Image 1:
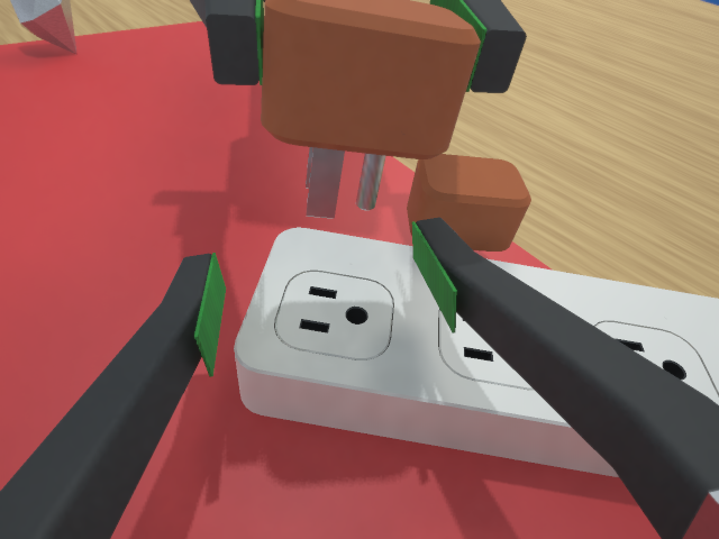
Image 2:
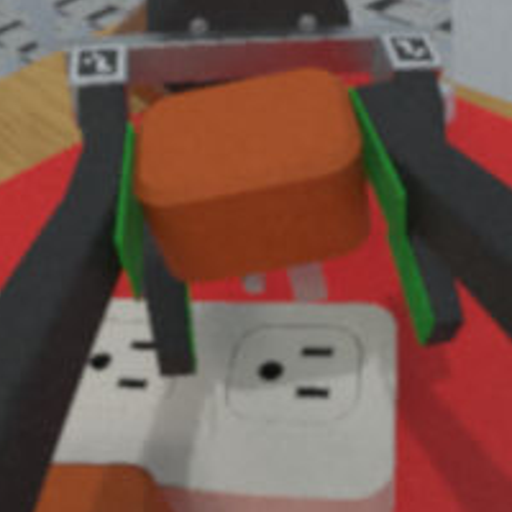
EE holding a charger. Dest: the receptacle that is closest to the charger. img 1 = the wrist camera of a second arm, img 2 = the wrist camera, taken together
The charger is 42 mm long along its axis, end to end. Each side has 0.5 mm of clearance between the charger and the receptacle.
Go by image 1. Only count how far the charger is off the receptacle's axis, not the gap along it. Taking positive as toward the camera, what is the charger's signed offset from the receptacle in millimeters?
-3.3 mm

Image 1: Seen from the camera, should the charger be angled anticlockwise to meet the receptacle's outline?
No

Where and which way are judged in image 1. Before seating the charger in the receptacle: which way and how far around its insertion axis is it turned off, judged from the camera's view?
counterclockwise 12°

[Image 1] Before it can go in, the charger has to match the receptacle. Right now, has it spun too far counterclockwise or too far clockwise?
counterclockwise

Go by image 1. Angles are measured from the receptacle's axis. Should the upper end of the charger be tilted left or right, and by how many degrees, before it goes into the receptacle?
Left, 3 degrees

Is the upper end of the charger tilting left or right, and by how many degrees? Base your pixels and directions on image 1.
Right, 3 degrees

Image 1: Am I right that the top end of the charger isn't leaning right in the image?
No

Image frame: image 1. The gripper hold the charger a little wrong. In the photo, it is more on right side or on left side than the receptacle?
Left side

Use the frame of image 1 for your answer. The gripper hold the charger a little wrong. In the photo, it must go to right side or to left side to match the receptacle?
Right side

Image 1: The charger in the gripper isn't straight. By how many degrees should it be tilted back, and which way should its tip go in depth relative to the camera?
7°, tip away from the camera

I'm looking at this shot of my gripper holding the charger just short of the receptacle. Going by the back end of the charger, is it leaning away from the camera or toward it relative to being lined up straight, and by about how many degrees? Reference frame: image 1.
Away from the camera, 7°

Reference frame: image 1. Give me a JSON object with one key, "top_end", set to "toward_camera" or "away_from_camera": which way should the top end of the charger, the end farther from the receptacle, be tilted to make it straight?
{"top_end": "toward_camera"}
